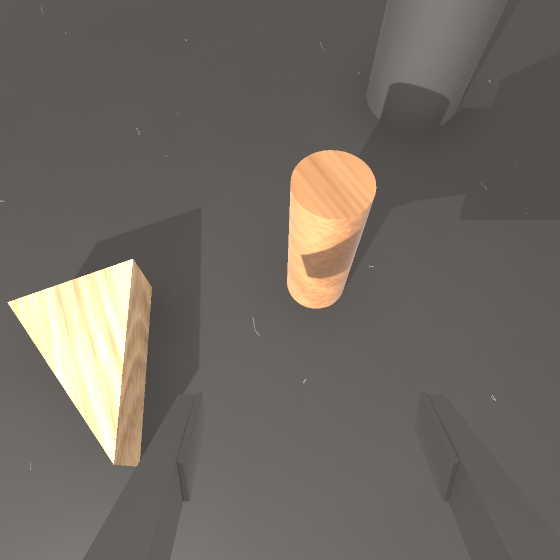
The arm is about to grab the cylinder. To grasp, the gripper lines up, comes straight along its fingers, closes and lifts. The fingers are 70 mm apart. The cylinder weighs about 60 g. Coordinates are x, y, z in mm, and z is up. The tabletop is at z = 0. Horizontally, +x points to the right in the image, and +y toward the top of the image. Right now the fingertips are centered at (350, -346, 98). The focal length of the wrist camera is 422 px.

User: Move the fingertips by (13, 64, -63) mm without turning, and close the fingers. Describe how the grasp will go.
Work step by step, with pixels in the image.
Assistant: Open fingertips: (256, 302) and (389, 302)
Their height above the table: 35 mm
Way in: clear.
Between the pads: nothing. They close 7 mm short of it.
Answer: The fingers miss it, and close on air.
